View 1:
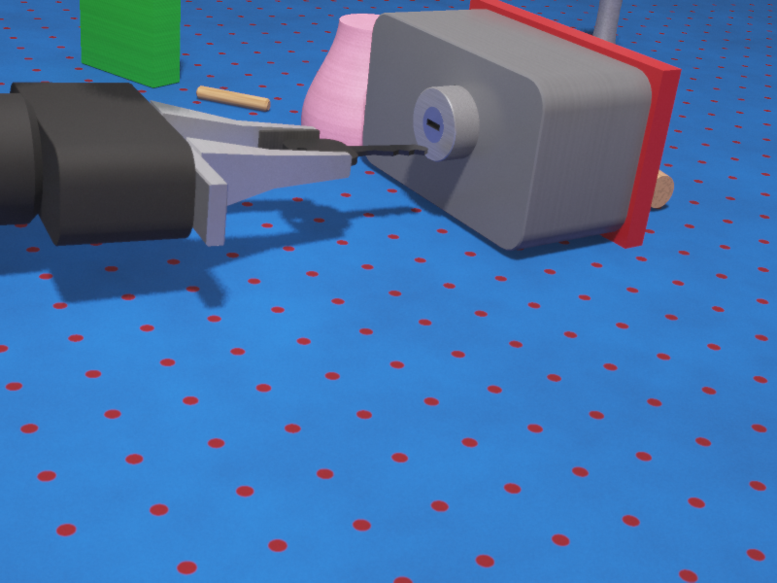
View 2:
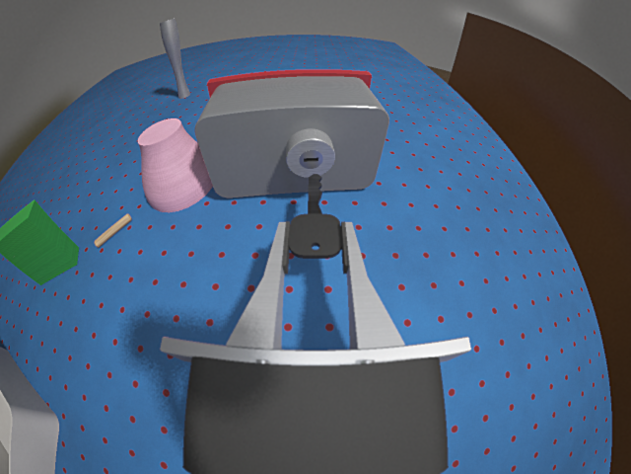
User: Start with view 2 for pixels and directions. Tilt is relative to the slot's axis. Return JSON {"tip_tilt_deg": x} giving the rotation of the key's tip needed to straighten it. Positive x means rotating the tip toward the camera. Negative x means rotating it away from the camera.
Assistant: {"tip_tilt_deg": 3}
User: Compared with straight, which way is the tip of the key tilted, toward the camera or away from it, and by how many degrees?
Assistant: Away from the camera, 3°
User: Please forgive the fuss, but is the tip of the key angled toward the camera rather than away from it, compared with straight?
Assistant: No
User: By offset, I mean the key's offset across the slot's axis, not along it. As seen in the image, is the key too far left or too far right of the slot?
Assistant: Too far right
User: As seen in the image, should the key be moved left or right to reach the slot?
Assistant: Left
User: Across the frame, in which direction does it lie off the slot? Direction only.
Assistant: right
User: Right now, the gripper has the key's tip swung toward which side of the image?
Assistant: Right
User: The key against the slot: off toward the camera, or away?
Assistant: away
